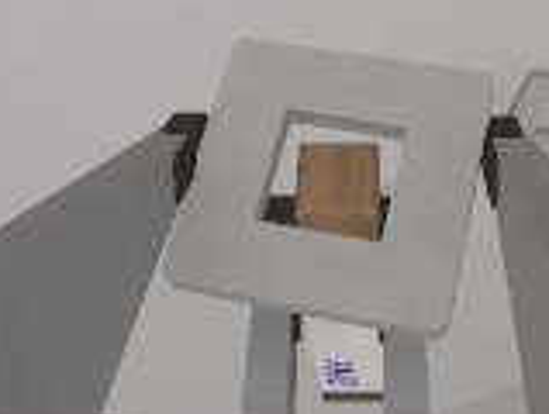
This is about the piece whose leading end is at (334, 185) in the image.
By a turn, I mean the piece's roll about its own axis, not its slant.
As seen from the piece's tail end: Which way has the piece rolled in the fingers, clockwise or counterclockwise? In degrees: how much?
Clockwise, 11°
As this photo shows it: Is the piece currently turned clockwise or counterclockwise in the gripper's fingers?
Clockwise
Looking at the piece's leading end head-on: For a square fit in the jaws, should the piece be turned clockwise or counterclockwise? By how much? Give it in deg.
Clockwise, 11°
